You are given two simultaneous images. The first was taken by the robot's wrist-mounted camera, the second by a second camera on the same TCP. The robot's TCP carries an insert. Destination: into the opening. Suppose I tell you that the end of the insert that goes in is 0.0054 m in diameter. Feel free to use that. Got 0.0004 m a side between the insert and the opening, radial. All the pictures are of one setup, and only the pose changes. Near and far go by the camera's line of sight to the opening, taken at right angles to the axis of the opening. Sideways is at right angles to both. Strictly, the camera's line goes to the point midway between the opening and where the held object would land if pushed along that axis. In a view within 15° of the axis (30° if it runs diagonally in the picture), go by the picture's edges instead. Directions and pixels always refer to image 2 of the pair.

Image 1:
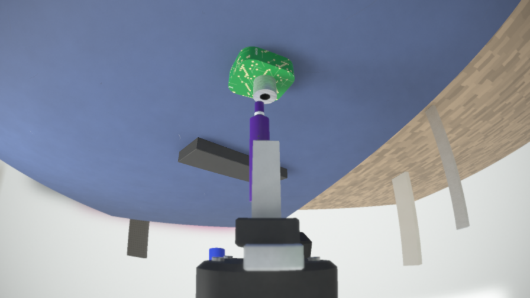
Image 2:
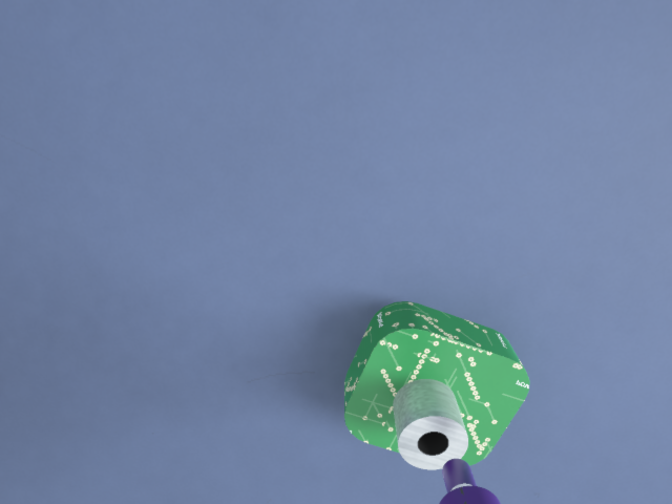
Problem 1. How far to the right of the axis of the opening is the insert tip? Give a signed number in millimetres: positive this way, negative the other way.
3
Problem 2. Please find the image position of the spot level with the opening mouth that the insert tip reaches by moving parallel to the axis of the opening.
[449, 447]

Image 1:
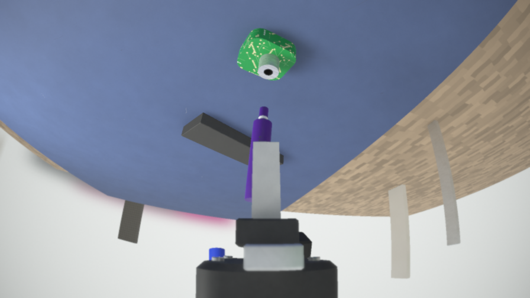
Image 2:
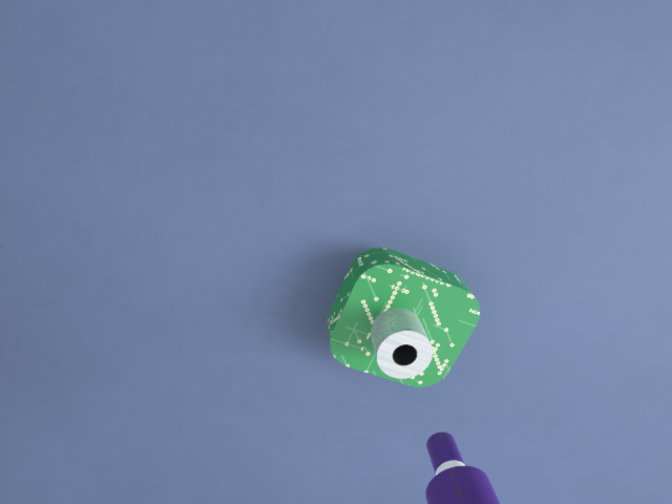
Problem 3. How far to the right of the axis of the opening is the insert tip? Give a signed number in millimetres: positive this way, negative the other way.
1
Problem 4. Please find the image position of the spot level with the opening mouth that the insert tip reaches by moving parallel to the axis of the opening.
[406, 351]

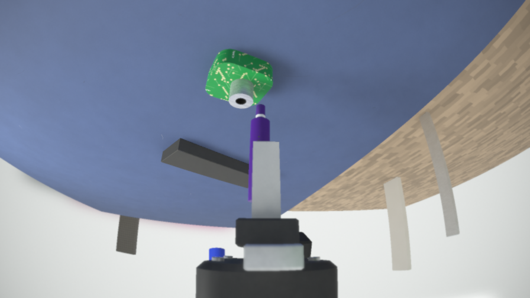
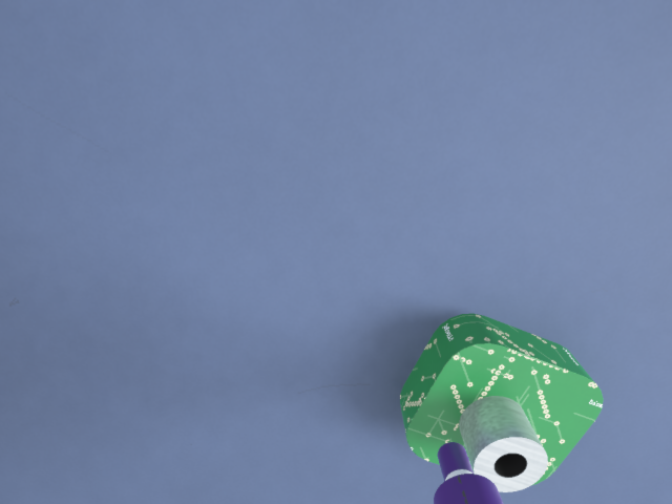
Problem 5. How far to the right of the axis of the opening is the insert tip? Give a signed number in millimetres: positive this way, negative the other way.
-10
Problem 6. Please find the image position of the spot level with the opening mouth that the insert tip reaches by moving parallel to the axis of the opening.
[451, 451]

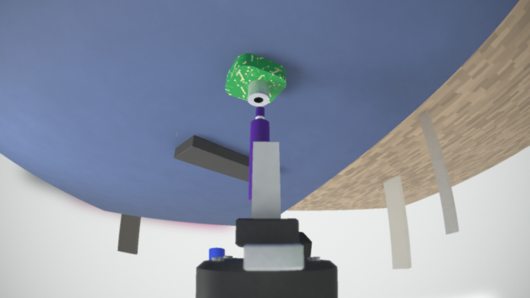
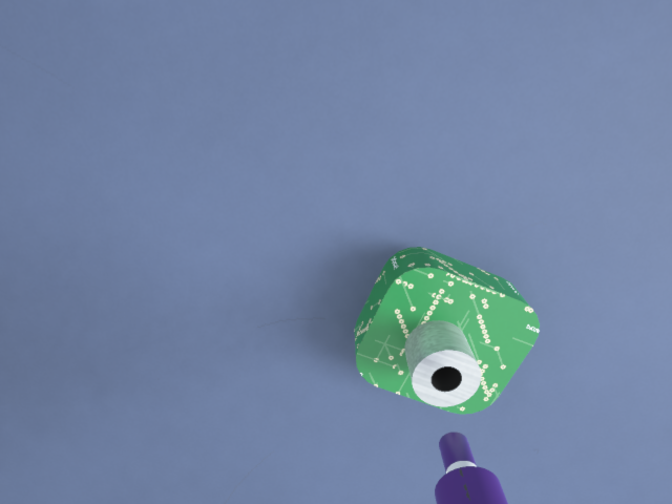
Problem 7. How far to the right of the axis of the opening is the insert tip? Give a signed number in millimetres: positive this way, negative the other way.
-2
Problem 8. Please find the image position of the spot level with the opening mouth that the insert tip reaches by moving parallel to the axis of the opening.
[440, 401]
